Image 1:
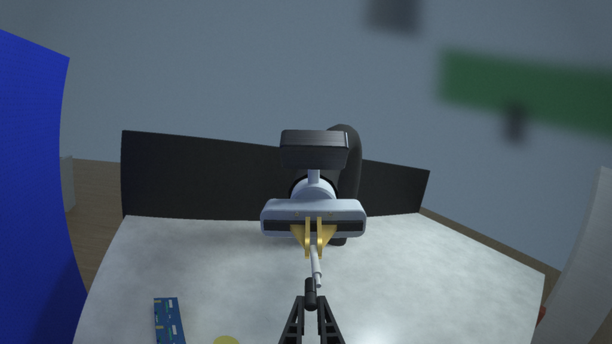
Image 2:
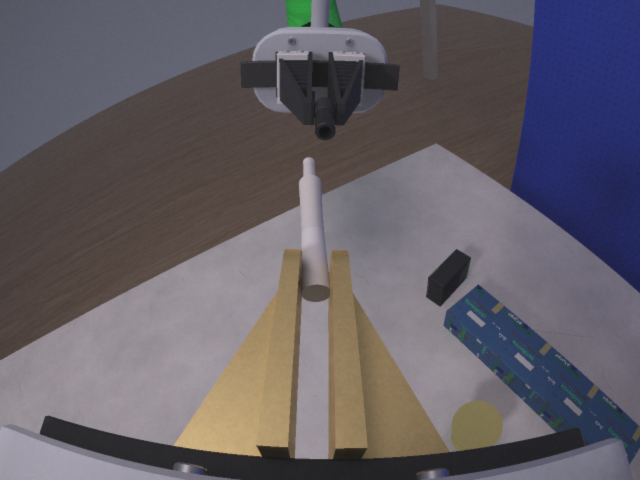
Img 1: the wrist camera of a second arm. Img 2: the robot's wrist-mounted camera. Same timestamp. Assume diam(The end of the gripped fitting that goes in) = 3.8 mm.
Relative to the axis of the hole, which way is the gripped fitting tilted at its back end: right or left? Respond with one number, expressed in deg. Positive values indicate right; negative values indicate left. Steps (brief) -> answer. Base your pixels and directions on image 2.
Tip at (308, 161)
50 mm back along its center line: (315, 282)
If it were straight, that would be at (306, 277)
The difference has a component of 8.5 px right
At about 4.28 px/mm, that's 8.5 / 4.28 = 2.0 mm
Its back end leans asin(2.0 / 50) = 2° that way, so its tip points left
Final answer: 2
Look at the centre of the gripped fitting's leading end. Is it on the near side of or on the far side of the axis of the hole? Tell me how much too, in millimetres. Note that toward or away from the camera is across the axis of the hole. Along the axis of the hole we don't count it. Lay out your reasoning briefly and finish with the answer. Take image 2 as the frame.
Image 2: tip at (308, 161), hole at (325, 132)
Image 1: tip at (318, 286), hole at (310, 280)
Let g be the gap along the axis, d the offset away from image 2's camera, and s the offset to the right in image 2
s ≈ -5.6 mm
In image 2 it looks 9.6 mm out along the axis: 0.46 g + 0.89 d + 0.04 s = 9.6
In image 1 it looks -3.7 mm out along the axis: 0.63 g - 0.77 d + 0.04 s = -3.7
Solving: g = 4.9 mm, d = 8.5 mm
Final answer: 8.5 mm to the far side
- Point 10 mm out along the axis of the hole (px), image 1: (310, 271)
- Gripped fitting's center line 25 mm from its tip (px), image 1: (315, 265)
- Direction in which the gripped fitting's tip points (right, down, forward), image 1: [0.04, 0.16, -0.99]
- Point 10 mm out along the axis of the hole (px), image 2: (326, 146)
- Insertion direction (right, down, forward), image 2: [-0.01, -0.70, 0.72]
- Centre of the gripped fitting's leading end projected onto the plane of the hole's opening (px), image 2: (309, 154)
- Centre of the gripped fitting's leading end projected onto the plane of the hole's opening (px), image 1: (318, 291)
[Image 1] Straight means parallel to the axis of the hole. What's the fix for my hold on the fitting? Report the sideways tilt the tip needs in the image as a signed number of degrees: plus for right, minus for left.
-2°
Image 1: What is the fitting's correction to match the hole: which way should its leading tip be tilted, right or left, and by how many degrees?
Left, 2 degrees
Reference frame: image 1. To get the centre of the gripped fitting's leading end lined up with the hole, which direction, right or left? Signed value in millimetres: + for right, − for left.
-4.9
